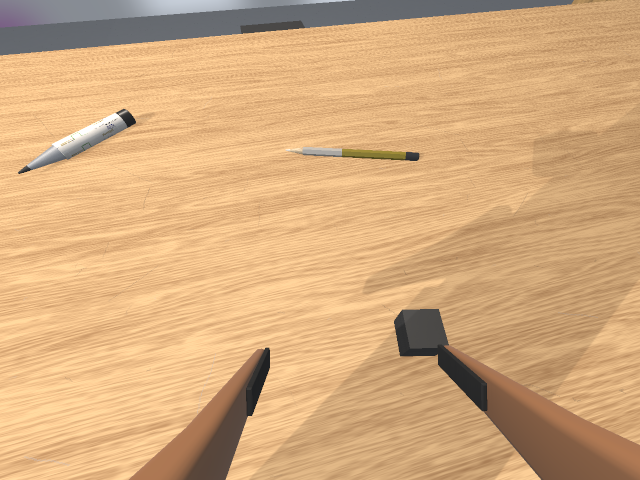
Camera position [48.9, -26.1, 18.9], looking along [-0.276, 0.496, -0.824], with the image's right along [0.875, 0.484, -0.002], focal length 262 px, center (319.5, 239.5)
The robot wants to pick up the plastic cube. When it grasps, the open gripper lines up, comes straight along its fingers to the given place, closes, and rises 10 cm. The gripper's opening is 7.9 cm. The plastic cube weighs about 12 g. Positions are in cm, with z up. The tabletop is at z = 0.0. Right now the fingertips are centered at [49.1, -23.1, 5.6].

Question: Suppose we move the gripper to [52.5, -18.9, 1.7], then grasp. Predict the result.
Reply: It's held firmly, and lifts cleanly.
